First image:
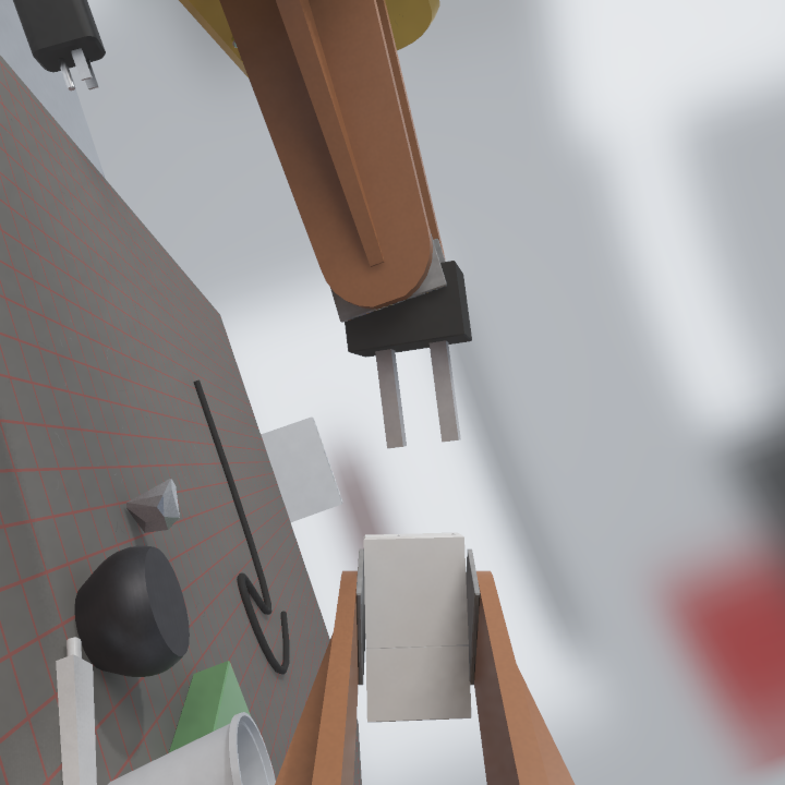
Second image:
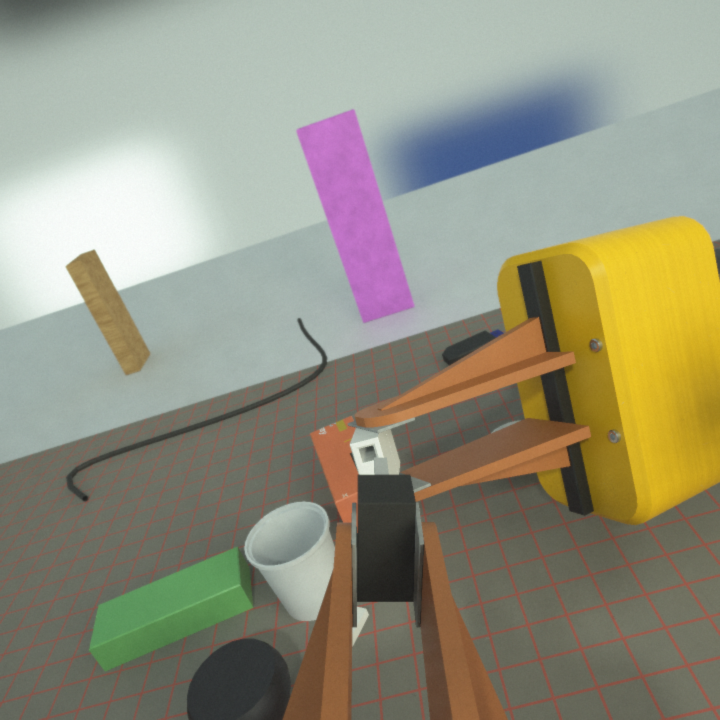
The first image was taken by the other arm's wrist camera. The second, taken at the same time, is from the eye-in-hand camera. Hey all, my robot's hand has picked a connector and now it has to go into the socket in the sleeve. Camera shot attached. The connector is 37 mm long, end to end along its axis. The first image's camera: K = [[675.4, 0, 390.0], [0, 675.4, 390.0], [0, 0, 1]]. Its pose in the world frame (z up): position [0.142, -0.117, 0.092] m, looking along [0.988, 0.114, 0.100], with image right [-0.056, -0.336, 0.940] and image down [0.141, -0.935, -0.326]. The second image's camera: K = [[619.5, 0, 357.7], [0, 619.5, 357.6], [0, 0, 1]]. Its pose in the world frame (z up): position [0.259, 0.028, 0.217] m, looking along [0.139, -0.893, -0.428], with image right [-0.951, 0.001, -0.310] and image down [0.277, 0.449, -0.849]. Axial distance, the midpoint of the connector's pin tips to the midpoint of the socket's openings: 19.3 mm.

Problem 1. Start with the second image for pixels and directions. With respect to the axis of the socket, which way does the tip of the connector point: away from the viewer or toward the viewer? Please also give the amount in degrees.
3° toward
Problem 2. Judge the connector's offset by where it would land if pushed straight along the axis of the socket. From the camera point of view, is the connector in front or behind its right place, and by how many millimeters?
In front, 4 mm
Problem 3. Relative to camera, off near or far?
Near
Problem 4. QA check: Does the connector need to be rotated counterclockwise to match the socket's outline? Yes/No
Yes
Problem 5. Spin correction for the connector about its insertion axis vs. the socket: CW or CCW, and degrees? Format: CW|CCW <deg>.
CCW 17
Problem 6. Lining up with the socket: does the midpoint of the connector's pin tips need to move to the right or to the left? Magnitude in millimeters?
3 mm left
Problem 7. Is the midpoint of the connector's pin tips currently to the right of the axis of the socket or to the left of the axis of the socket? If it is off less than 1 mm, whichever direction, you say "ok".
right
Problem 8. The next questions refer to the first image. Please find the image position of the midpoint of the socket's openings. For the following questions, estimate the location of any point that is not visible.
(412, 534)
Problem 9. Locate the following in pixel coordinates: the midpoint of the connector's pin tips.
(424, 444)
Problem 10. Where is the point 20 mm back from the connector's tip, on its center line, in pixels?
(412, 352)
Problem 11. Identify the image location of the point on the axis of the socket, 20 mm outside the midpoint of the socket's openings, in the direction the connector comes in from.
(409, 442)
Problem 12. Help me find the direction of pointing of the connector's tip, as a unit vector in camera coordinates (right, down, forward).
[0.12, 0.99, -0.06]
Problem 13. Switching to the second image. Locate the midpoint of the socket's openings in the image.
(373, 472)
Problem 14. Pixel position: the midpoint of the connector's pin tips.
(380, 483)
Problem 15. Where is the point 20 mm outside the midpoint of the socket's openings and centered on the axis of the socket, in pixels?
(367, 496)
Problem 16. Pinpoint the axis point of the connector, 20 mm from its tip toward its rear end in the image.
(383, 517)
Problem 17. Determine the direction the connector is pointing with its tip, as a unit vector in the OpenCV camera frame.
[0.00, -0.24, 0.97]
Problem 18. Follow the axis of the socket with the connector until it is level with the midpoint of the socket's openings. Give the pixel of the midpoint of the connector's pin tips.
(384, 461)
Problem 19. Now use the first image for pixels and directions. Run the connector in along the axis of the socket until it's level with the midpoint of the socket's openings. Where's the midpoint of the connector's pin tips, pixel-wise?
(427, 535)
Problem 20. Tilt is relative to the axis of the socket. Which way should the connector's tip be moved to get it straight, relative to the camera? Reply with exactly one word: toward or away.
toward
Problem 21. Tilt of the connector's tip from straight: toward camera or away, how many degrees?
Away, 5°
